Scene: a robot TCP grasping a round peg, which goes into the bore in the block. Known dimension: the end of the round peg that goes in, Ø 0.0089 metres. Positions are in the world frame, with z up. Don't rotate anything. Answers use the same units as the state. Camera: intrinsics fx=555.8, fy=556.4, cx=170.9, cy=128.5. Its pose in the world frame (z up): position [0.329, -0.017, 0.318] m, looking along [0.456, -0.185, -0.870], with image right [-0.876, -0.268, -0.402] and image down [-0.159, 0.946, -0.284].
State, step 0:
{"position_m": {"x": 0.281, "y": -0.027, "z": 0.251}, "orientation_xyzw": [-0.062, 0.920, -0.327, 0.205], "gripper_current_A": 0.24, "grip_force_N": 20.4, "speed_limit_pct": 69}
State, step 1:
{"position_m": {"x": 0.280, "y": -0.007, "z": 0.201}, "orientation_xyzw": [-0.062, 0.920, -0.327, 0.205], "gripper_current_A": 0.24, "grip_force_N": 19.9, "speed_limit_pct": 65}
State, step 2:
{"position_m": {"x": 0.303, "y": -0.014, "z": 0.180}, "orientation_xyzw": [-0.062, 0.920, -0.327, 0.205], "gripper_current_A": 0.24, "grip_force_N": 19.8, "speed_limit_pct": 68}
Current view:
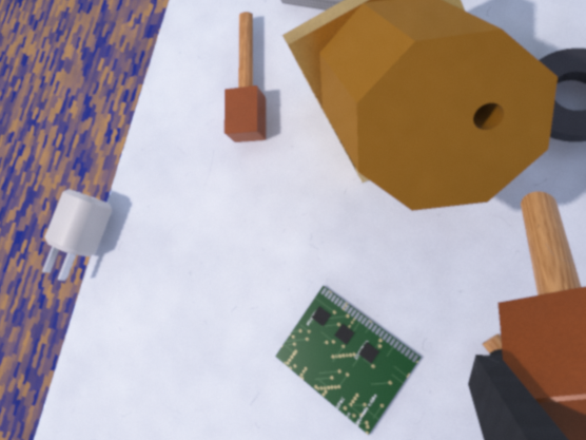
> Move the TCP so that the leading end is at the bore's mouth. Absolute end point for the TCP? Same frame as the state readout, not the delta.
{"x": 0.319, "y": -0.046, "z": 0.158}
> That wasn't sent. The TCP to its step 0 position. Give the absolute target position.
{"x": 0.281, "y": -0.027, "z": 0.251}
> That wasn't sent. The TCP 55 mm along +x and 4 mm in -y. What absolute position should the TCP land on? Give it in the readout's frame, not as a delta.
{"x": 0.358, "y": -0.018, "z": 0.180}
